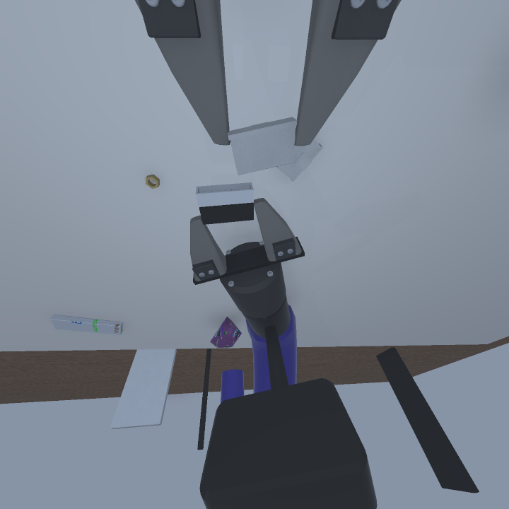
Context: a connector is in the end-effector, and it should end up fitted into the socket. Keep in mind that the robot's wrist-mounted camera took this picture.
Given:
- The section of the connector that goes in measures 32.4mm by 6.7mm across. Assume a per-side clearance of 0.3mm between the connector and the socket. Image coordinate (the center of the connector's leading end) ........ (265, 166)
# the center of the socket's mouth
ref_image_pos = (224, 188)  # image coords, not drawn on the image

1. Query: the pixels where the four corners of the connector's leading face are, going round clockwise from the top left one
(236, 170), (291, 158), (294, 162), (238, 175)

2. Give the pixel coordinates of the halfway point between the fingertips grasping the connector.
(262, 143)

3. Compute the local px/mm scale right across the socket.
1.6

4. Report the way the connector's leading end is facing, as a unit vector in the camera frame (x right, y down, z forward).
[0.14, 0.65, 0.74]

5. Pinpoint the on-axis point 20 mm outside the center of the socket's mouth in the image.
(220, 153)

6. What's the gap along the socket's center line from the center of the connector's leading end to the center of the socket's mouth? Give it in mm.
13.4 mm

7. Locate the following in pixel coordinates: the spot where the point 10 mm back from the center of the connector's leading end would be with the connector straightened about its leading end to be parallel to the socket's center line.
(265, 147)

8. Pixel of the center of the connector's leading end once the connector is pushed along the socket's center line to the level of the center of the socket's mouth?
(264, 188)

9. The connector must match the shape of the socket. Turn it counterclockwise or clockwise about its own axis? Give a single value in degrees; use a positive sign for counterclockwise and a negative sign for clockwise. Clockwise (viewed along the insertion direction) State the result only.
-1

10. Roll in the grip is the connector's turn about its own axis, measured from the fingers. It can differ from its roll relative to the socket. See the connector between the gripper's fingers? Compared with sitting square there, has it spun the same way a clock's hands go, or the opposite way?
It has spun the opposite way to a clock's hands, by 11°.

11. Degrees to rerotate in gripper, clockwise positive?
+11°

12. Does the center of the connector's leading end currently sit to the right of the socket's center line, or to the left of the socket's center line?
right

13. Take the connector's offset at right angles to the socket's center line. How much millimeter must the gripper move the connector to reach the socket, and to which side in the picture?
24.6 mm to the left

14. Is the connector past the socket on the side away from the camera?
No

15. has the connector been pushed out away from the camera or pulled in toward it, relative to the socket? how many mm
pulled in toward the camera, 2.4 mm

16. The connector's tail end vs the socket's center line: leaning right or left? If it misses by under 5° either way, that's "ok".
left
